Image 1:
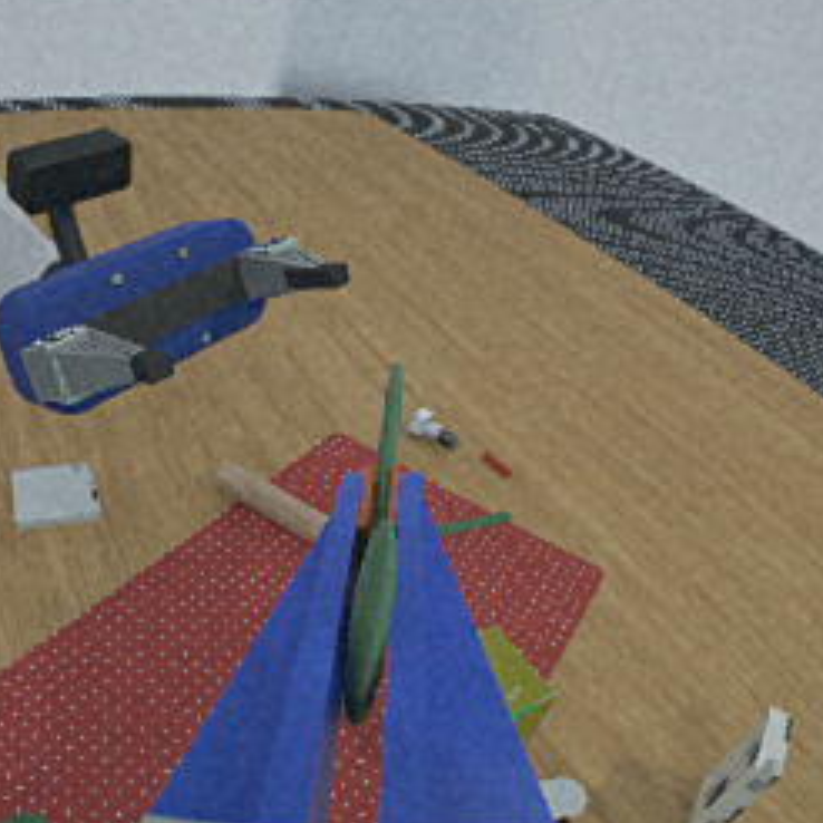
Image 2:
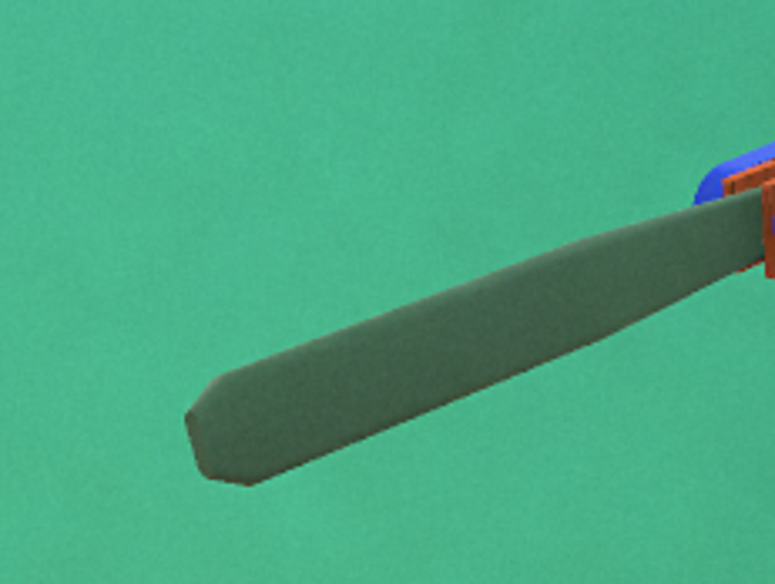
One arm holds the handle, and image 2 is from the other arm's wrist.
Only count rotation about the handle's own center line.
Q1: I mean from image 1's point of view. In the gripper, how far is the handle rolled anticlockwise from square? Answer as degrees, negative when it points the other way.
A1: -13
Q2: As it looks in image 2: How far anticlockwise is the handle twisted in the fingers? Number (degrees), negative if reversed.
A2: 13
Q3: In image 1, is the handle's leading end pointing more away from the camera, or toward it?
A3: Away
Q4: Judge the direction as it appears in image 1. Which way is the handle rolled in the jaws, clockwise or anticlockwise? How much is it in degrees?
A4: 13° clockwise
